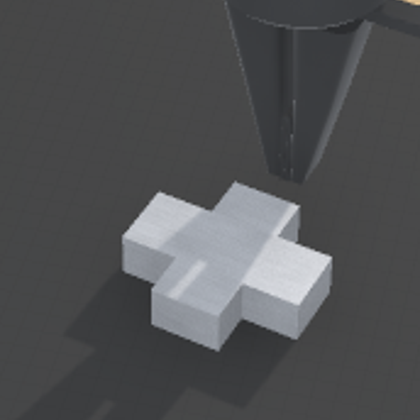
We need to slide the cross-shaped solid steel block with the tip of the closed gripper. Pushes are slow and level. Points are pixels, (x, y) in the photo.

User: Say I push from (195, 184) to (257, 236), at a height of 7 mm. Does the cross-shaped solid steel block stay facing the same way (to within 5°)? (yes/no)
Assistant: no
